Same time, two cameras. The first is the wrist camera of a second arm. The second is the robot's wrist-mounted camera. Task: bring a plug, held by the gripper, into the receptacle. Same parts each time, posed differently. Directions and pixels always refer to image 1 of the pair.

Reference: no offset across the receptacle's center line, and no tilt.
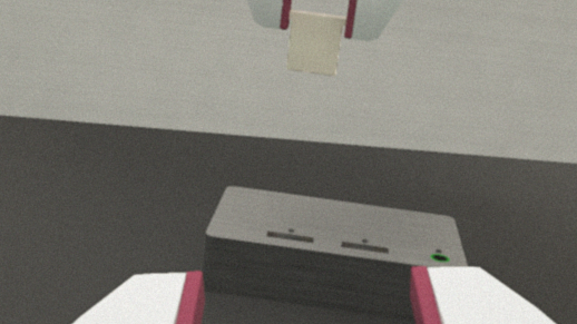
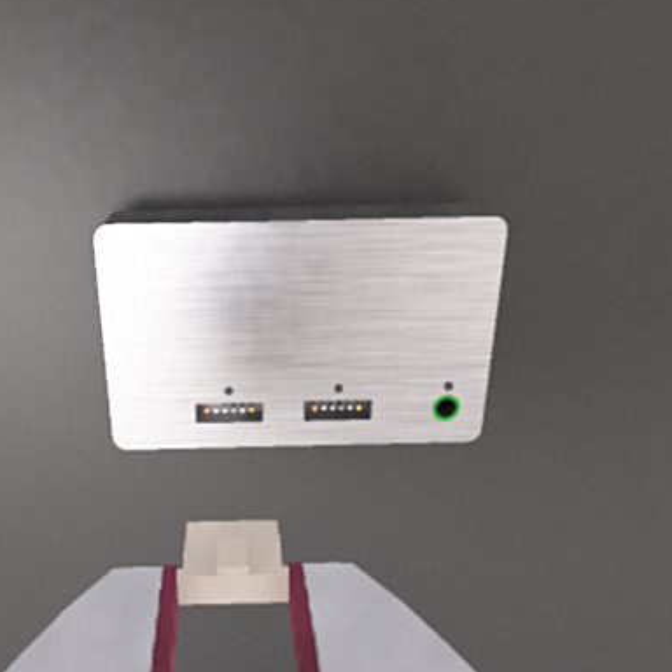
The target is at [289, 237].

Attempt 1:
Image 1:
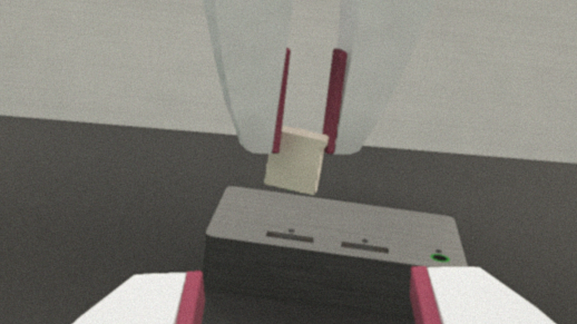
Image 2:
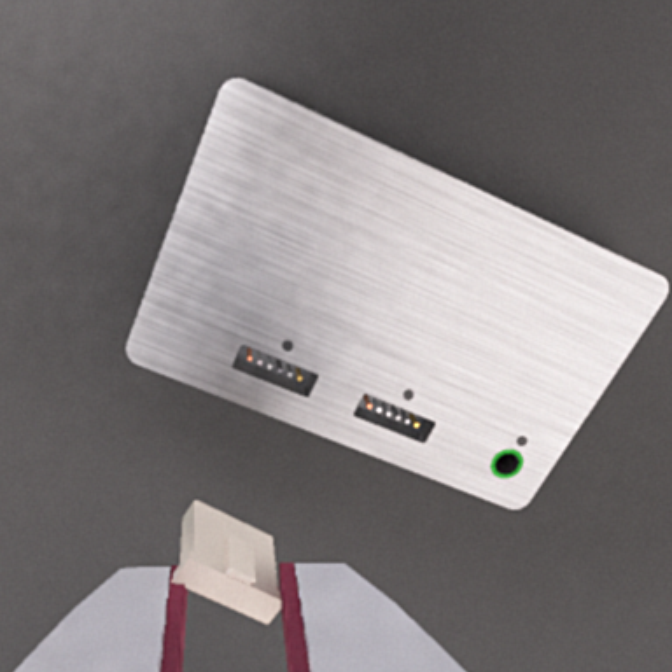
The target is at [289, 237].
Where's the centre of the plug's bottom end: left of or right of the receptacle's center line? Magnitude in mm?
Left, 1.7 mm
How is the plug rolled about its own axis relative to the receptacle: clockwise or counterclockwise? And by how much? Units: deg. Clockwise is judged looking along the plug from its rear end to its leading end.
Clockwise, 8°
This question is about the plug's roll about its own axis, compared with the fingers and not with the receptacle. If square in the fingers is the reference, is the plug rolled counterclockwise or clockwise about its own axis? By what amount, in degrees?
Clockwise, 32°
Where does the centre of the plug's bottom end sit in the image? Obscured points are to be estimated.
[290, 187]
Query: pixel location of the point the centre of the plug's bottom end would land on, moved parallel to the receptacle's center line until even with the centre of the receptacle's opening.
[281, 262]

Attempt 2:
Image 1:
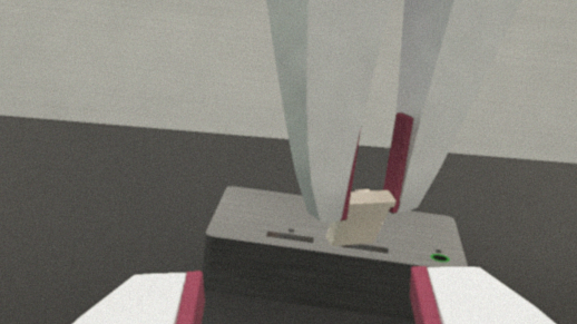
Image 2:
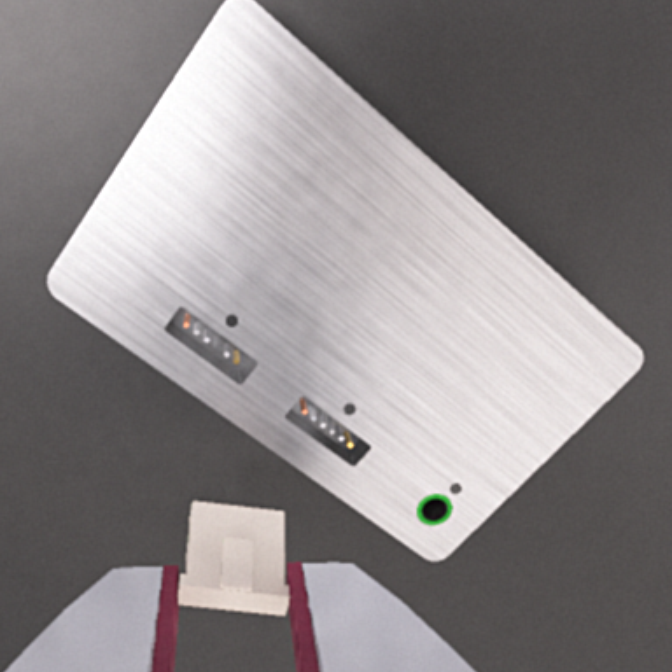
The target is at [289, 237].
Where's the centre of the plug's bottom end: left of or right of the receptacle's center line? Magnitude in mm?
Right, 18.5 mm
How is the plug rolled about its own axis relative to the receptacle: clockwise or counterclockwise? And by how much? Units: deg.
Counterclockwise, 30°
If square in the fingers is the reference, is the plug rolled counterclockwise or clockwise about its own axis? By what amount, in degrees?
Clockwise, 8°
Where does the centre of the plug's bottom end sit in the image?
[349, 240]
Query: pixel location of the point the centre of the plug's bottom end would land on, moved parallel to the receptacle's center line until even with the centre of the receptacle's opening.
[345, 267]

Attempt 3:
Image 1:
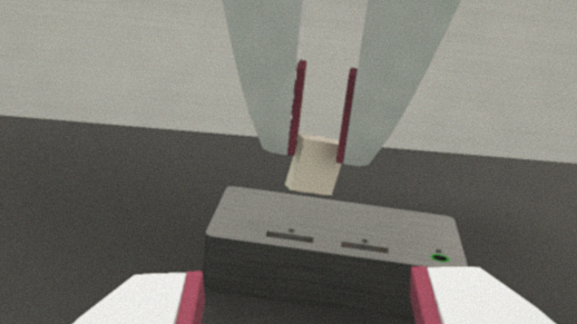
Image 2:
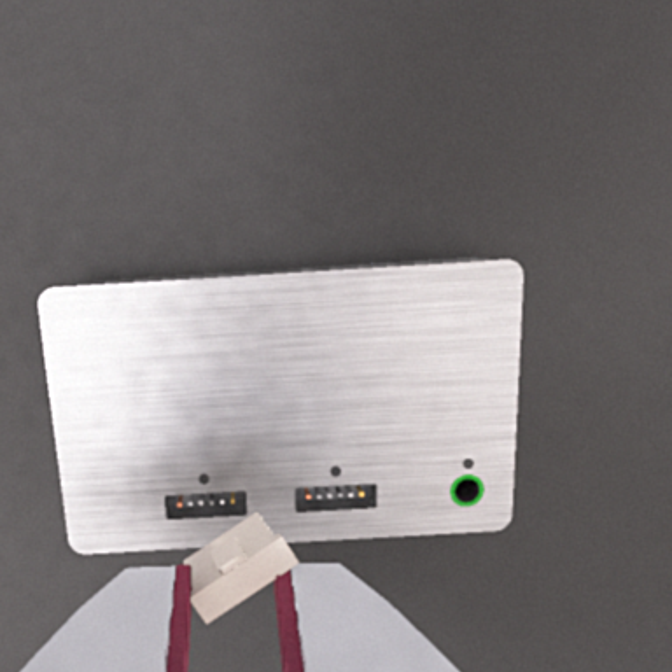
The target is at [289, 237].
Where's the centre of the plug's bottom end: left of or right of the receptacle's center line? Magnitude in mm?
Right, 3.8 mm
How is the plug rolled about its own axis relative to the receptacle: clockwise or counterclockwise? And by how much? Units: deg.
Counterclockwise, 29°
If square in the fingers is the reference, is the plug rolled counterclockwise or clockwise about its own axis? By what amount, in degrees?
Counterclockwise, 31°
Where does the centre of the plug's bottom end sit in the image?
[308, 190]
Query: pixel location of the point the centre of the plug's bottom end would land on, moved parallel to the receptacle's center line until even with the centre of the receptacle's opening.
[301, 240]

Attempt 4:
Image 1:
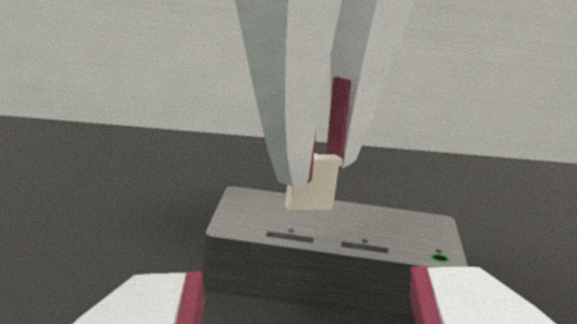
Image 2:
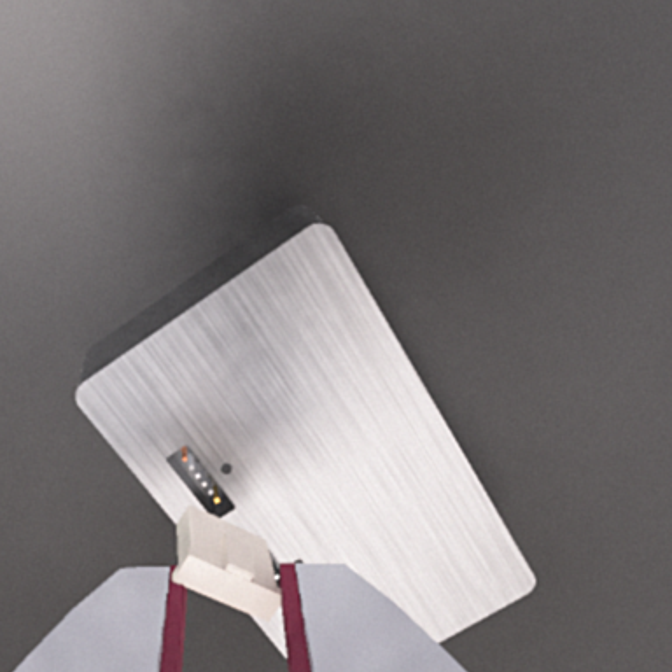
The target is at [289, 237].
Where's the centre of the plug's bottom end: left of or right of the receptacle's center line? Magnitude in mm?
Right, 4.7 mm
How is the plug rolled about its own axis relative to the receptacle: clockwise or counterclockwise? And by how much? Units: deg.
Counterclockwise, 27°
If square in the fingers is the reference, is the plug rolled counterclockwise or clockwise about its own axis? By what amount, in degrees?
Clockwise, 31°
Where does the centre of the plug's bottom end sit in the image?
[308, 208]
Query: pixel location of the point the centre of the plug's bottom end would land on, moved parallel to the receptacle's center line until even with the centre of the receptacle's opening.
[304, 238]
